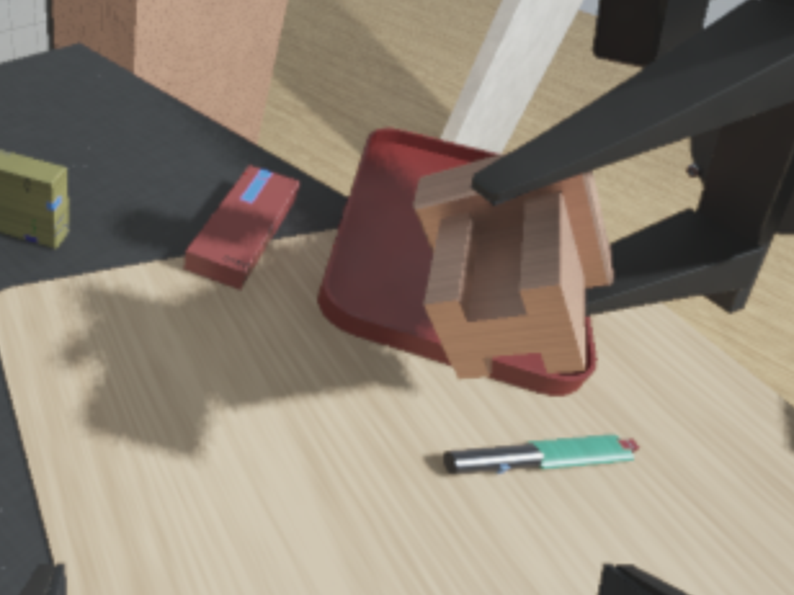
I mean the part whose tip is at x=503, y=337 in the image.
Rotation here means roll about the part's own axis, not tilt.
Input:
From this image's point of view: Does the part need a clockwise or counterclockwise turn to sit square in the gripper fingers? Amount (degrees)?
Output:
clockwise, 15°
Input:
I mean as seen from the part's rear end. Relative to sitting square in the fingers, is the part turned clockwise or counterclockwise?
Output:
clockwise
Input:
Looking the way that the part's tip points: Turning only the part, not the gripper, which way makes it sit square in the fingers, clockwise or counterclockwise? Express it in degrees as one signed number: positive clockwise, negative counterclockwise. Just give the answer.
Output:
-15
